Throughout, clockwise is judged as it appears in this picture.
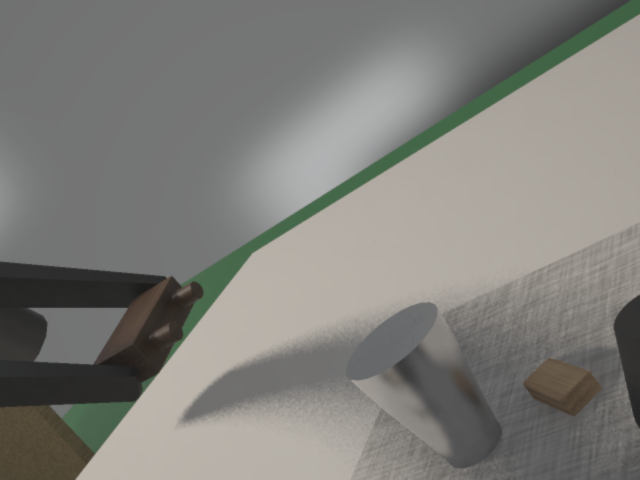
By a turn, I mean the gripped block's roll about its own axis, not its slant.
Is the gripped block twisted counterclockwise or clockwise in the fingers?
clockwise
